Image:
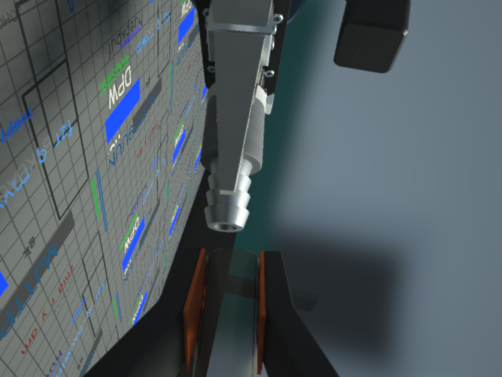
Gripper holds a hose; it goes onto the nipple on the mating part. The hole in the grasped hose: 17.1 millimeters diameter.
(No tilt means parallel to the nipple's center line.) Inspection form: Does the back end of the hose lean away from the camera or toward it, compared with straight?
The back end leans 12.2° toward the camera.

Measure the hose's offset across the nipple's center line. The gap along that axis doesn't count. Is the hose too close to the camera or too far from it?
Too far

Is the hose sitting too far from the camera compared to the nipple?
Yes

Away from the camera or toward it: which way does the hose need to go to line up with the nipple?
toward

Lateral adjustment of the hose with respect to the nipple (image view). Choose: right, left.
Left

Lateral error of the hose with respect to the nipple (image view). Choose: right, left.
Right

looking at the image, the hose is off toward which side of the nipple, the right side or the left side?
the right side
